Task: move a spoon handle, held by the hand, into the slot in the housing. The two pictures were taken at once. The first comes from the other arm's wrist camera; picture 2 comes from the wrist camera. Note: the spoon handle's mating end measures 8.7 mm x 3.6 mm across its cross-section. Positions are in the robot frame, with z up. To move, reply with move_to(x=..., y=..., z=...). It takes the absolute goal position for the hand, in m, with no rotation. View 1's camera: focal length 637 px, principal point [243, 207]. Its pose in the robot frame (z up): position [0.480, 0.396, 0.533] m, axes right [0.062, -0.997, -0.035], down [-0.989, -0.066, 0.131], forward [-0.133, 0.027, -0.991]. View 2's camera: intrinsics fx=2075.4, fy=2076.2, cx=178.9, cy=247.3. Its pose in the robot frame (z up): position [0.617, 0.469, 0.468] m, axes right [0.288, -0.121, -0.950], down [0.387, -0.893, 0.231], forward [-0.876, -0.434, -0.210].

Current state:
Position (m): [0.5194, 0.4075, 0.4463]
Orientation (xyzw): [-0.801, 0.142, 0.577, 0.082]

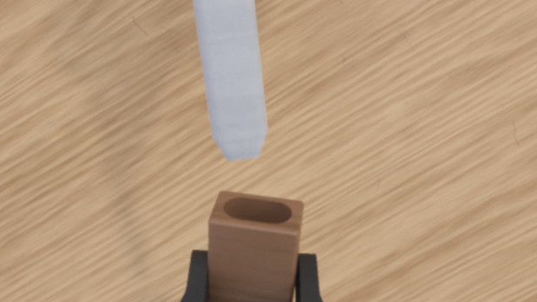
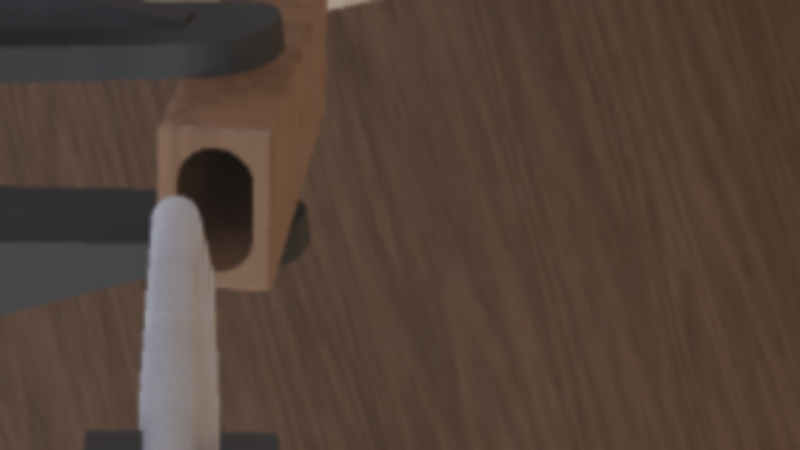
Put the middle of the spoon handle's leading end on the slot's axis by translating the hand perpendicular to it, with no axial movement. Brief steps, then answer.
Now at [0.5194, 0.4075, 0.4463]
Move by [0.0002, -0.0028, -0.0004]
x: 0.5194 + 0.0002 = 0.5196
y: 0.4075 - 0.0028 = 0.4047
z: 0.4463 - 0.0004 = 0.4459
So: move_to(x=0.5196, y=0.4047, z=0.4459)
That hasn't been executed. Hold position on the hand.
move_to(x=0.5194, y=0.4075, z=0.4463)
